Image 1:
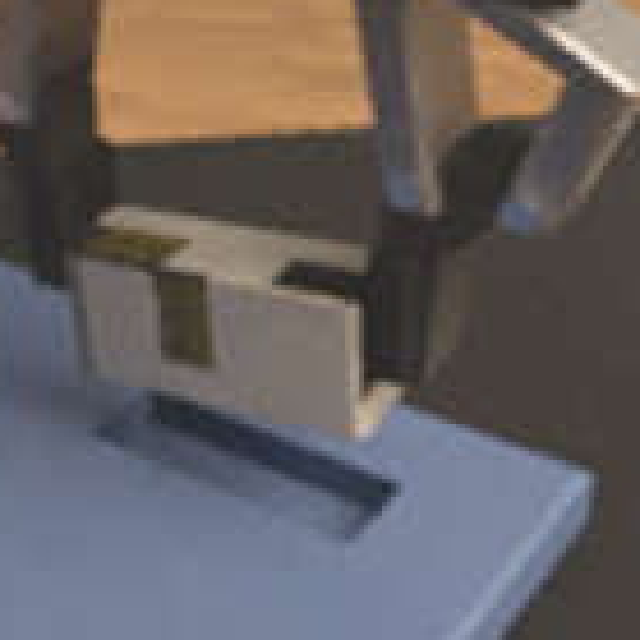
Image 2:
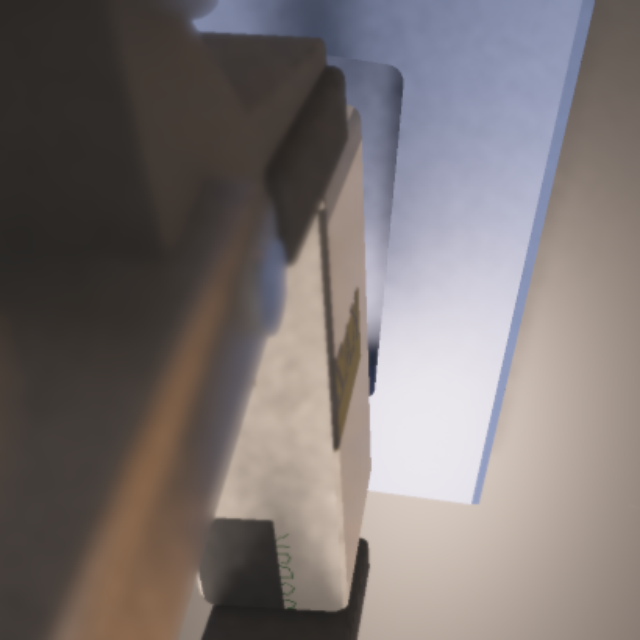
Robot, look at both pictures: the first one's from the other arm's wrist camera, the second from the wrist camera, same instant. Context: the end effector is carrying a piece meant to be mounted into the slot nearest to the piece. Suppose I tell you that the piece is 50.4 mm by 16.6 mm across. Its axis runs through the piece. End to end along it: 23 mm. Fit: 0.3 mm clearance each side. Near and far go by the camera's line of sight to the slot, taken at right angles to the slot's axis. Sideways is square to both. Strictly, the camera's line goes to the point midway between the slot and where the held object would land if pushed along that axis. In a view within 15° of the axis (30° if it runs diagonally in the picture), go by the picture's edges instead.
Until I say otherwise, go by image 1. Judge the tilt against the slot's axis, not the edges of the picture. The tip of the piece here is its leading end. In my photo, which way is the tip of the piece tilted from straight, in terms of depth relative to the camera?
Toward the camera

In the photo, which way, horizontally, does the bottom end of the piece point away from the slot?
Right

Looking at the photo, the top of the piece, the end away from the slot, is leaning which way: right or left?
left

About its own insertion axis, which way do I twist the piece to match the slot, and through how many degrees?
Clockwise, through 6 degrees.

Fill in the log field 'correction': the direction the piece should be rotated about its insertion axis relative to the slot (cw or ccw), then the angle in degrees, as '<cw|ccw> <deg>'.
cw 6

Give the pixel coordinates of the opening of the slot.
x=240, y=459

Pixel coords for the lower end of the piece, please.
x=237, y=379

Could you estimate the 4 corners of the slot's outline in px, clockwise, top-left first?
x=86, y=434, x=148, y=384, x=406, y=485, x=349, y=547

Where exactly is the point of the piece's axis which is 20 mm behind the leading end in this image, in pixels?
x=227, y=267

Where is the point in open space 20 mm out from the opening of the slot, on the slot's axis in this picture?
x=237, y=356

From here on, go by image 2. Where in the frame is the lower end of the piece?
x=297, y=314

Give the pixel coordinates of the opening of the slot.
x=323, y=249

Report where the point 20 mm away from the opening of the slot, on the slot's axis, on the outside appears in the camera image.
x=291, y=336

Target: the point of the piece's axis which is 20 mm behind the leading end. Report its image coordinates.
x=257, y=419

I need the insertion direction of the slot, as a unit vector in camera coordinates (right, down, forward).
[0.06, -0.62, 0.79]

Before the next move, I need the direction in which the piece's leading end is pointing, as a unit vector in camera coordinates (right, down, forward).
[0.04, -0.57, 0.82]

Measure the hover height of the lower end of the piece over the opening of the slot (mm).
16 mm

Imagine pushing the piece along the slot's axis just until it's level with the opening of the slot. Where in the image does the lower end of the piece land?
x=322, y=248

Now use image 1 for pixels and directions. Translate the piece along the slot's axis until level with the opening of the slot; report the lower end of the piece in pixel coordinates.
x=240, y=459
